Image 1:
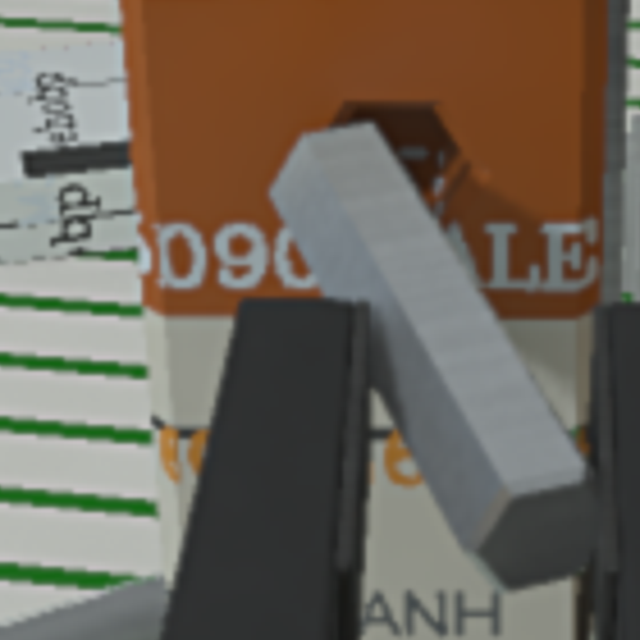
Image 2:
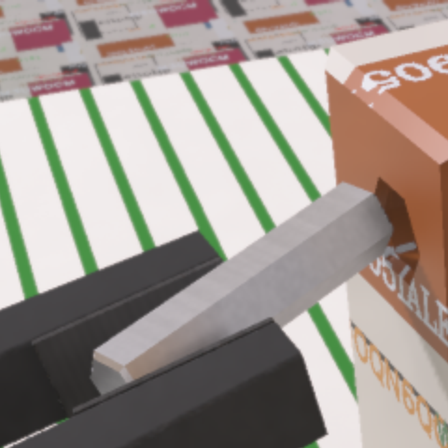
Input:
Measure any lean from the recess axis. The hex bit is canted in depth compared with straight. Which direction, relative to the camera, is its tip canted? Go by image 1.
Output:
Toward the camera

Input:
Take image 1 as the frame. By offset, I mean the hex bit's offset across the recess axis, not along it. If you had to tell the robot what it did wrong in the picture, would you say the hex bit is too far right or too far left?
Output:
I'd say it's too far left.

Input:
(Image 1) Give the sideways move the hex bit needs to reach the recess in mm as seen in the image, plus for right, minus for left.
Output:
+4.1 mm

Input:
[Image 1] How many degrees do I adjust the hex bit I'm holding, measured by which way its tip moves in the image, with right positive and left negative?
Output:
21°

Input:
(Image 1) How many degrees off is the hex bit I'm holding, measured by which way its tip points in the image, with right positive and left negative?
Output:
-21°
